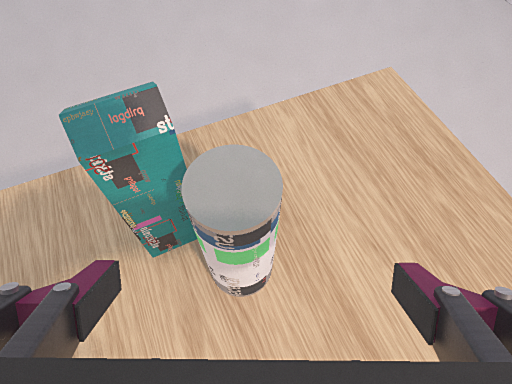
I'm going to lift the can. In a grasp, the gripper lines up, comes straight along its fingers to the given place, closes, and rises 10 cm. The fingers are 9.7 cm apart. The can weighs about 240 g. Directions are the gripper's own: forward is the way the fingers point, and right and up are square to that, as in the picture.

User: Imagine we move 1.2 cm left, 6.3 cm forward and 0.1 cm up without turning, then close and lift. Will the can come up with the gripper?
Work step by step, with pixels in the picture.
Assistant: Open fingertips: [143, 215] and [324, 217]
Their height above the table: 12.2 cm
Way in: clear.
The fingers overlap it by 1.8 cm from their tips.
Width at the pads: 4.9 cm
Once gripped, the pads press on it about 20° from head-on.
Weight: about 240 g
Center of mass: [238, 235]
The pads can hold that.
Answer: Yes.

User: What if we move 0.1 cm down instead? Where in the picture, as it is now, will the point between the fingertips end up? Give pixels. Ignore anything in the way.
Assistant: [256, 278]

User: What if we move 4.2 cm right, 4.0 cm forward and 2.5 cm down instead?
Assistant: [342, 283]

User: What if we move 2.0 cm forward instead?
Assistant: [256, 252]

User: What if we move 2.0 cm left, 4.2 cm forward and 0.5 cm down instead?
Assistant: [215, 242]
